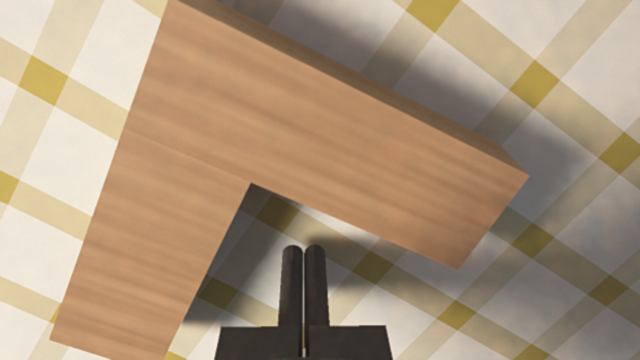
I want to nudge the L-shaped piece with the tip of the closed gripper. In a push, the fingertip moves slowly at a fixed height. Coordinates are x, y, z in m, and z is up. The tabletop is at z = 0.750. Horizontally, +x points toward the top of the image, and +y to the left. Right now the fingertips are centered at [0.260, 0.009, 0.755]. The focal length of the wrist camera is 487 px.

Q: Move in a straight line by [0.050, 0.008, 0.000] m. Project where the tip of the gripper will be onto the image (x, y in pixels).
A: [267, 98]

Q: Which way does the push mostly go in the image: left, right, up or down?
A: up

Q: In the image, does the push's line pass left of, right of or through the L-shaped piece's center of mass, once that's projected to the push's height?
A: Right of it

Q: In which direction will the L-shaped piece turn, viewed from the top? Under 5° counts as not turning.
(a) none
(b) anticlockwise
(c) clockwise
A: b
